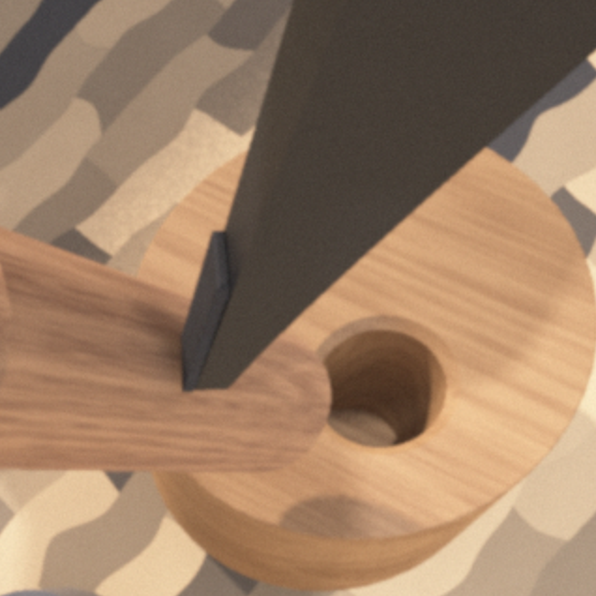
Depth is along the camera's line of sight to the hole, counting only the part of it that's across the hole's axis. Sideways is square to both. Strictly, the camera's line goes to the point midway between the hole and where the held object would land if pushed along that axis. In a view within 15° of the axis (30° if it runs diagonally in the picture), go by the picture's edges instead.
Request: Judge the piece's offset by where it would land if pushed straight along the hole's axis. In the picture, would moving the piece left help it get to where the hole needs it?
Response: No

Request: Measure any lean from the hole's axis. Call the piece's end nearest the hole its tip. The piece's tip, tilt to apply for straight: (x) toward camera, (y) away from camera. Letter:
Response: x

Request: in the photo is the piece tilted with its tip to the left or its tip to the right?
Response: right

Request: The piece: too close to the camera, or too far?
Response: Too close

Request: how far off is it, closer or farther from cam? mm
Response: closer, 17.8 mm

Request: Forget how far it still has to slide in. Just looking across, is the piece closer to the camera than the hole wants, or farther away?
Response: closer
